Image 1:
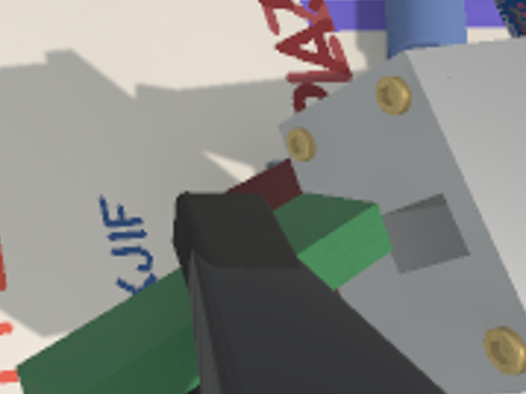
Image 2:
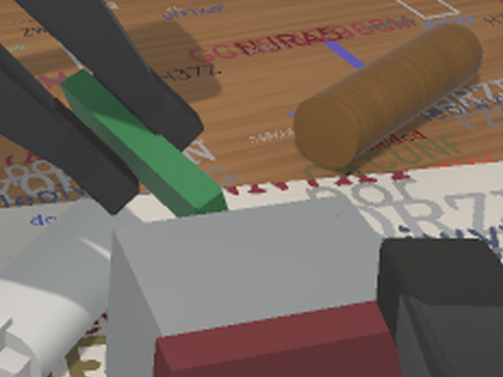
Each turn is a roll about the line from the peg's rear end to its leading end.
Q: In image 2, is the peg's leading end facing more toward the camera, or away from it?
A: toward
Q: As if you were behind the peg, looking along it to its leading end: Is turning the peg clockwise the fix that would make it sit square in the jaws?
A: yes
